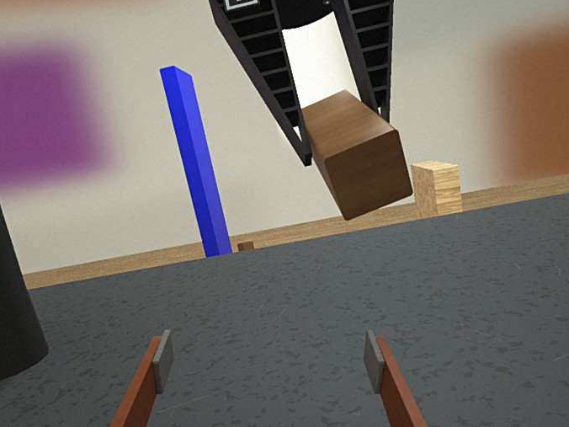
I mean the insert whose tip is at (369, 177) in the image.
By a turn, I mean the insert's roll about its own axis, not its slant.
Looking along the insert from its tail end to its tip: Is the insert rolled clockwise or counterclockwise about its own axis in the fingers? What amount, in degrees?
clockwise, 11°
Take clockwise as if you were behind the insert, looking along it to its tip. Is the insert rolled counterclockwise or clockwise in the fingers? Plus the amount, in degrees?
clockwise, 11°
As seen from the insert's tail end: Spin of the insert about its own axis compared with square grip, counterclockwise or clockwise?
clockwise
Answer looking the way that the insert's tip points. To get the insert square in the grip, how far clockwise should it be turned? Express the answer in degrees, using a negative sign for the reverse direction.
-11
